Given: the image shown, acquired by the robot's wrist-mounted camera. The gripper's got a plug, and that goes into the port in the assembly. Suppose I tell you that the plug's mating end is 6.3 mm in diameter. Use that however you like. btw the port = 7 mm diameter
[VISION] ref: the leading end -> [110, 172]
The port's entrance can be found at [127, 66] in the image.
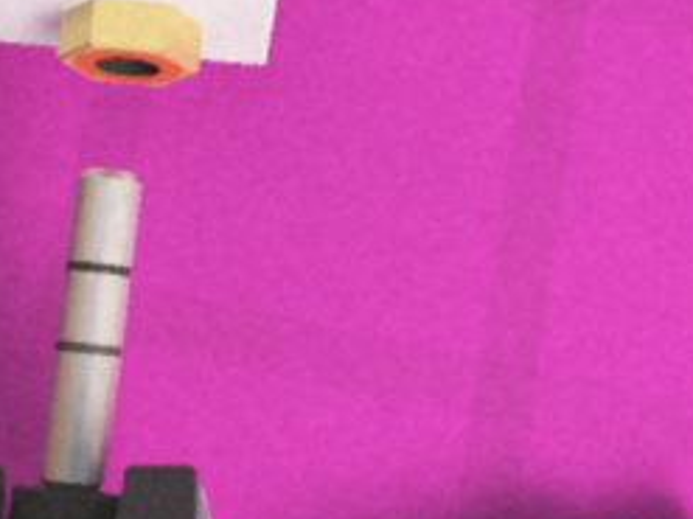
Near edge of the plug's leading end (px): [110, 169]
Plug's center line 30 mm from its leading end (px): [70, 491]
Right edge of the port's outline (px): [161, 70]
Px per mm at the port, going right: 9.9
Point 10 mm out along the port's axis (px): [117, 162]
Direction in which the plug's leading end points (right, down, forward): [0.10, -0.96, 0.27]
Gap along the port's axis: 11.5 mm
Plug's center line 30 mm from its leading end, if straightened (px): [74, 491]
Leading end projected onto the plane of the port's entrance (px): [123, 60]
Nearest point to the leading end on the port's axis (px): [115, 177]
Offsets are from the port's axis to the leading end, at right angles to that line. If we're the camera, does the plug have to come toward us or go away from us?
away from us
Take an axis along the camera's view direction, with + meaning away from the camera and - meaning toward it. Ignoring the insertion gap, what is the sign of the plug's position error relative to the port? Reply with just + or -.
-
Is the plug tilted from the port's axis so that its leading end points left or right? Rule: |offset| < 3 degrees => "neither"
neither
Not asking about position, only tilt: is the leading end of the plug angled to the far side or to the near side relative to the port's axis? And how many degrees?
Near side, 7 degrees
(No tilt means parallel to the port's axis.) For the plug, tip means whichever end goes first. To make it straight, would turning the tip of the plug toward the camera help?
No
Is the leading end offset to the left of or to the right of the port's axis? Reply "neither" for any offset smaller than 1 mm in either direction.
neither
